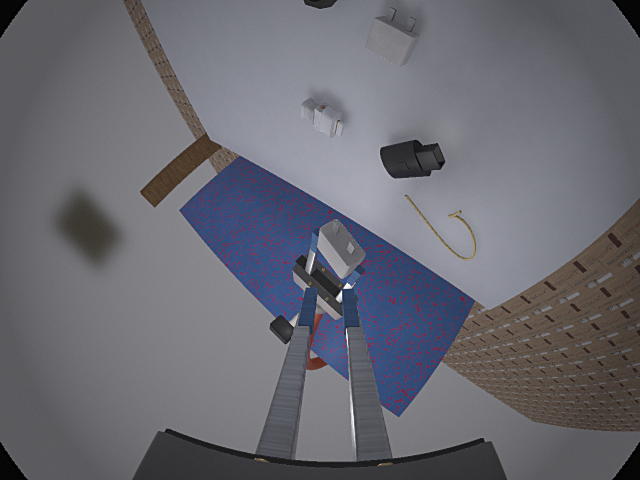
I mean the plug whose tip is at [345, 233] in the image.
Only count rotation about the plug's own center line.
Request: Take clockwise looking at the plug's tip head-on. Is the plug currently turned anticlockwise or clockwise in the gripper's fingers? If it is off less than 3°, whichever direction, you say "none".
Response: clockwise
